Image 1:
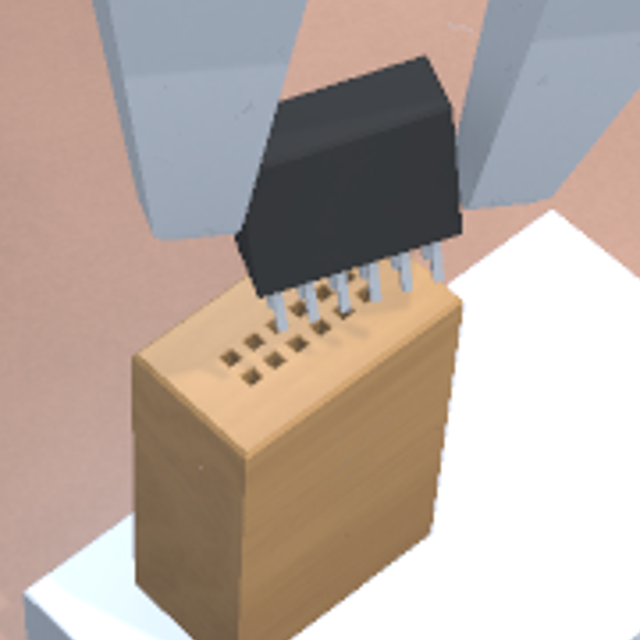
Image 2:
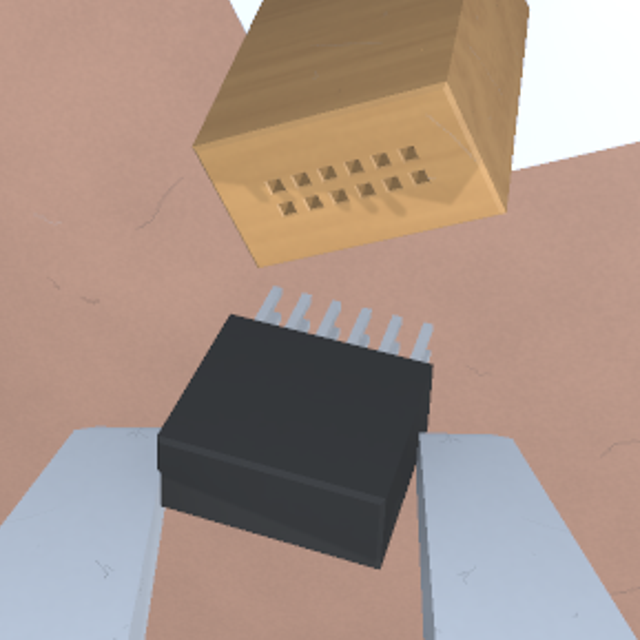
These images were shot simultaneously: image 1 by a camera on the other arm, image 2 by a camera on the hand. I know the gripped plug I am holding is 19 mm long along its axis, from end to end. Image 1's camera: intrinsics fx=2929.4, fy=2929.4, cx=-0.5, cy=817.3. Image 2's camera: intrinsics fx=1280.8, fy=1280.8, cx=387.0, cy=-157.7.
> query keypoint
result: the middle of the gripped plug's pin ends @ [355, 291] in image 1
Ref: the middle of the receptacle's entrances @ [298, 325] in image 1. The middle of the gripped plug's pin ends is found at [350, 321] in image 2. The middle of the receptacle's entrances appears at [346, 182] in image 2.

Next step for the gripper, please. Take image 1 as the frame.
Tilt the gripped plug's tail end 8° right and 3° to the near side, pivoting on its leading end. Roll it 25° counterclockwise, as seen from its tail end. Shift the gripped plug 4 mm left and 4 mm to the far side. Then slide it straight in.
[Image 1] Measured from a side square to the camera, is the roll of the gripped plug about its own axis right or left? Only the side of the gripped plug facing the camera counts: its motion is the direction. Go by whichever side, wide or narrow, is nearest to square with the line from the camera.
Right
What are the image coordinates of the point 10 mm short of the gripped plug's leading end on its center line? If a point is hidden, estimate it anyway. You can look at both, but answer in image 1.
[343, 202]
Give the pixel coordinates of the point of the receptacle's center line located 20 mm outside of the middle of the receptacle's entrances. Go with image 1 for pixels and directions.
[309, 160]
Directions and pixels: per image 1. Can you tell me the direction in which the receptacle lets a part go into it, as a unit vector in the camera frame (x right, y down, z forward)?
[0.05, 0.48, 0.87]
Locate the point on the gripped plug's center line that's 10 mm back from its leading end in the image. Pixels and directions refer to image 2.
[310, 408]
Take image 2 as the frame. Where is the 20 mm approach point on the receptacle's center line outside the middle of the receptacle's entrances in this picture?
[294, 360]
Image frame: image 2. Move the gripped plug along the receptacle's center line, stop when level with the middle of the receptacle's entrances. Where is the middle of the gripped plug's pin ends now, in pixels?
[372, 237]
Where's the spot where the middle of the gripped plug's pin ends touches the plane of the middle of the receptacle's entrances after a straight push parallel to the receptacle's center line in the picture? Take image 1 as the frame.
[347, 371]
